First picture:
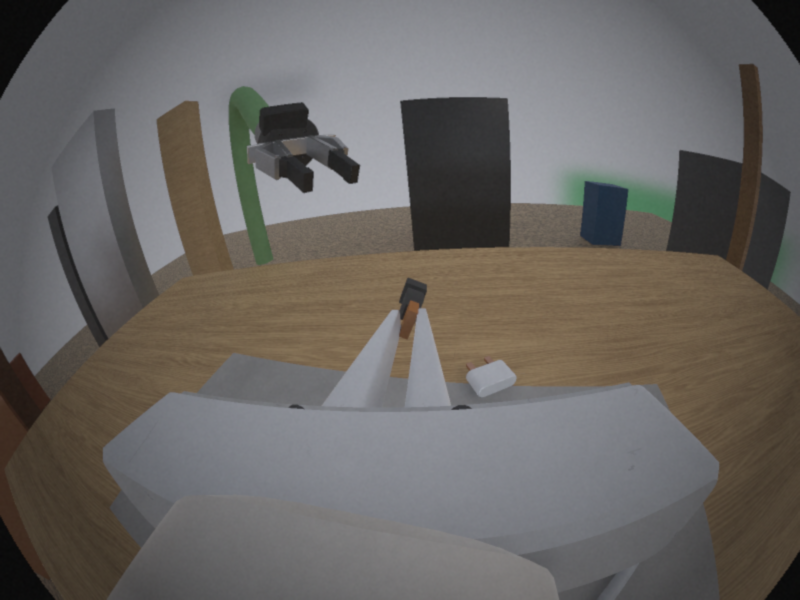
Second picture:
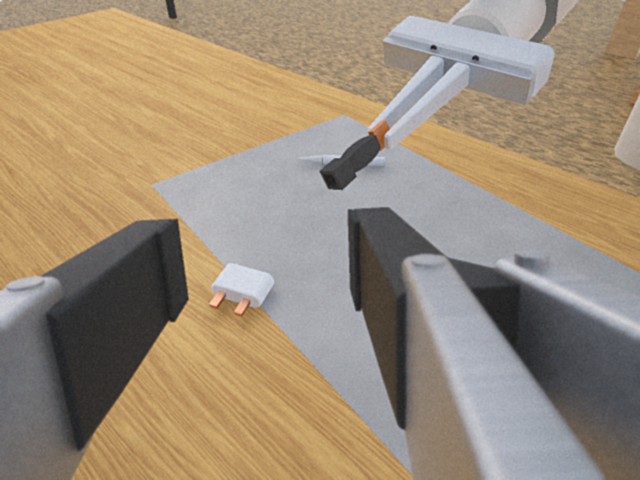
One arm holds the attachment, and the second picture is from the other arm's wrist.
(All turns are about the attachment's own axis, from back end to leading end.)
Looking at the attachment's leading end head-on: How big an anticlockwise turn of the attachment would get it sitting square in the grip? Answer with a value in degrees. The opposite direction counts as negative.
-24
